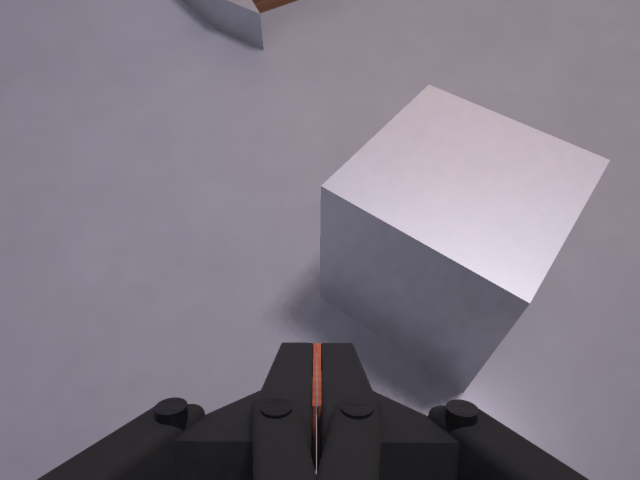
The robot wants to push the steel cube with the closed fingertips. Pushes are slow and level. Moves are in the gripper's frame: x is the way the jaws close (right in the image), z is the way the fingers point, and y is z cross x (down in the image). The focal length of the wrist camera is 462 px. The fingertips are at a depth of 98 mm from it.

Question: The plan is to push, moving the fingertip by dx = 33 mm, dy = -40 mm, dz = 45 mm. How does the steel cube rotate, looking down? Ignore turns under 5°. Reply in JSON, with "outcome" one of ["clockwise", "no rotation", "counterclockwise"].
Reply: {"outcome": "clockwise"}

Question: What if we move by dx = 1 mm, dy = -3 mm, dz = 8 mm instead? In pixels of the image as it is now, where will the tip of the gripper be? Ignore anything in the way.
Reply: (323, 363)

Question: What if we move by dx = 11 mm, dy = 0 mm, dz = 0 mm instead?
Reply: (368, 392)
